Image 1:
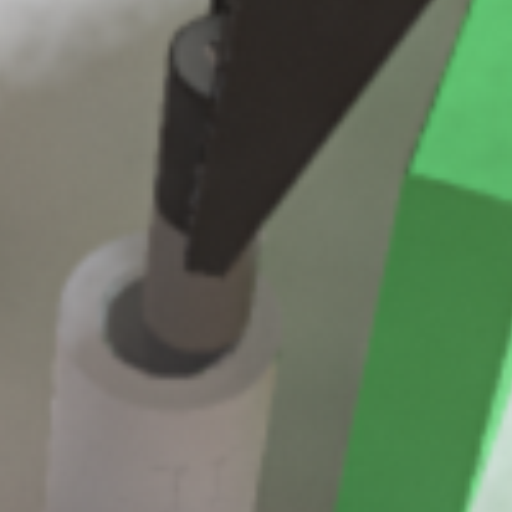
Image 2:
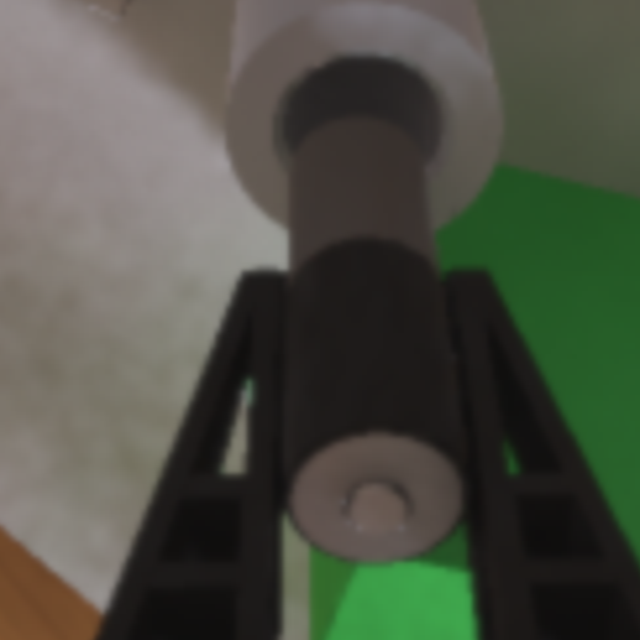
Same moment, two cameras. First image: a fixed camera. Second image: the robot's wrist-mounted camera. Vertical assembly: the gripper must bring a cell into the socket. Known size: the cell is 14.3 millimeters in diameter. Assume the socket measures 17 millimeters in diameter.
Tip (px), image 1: [196, 308]
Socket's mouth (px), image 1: [170, 319]
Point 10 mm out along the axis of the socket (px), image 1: [175, 273]
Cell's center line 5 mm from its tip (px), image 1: [199, 285]
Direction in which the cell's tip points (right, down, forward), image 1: [-0.02, 0.58, 0.81]
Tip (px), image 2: [357, 175]
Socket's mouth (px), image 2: [363, 132]
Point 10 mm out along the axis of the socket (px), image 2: [366, 178]
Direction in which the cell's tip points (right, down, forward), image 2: [-0.02, -0.55, 0.84]
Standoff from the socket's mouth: 4 mm
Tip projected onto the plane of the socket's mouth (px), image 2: [356, 158]
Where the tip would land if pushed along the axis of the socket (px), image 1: [194, 325]
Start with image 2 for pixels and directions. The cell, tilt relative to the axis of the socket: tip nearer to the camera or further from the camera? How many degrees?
0 deg
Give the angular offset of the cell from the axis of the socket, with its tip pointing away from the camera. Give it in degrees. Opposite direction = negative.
0
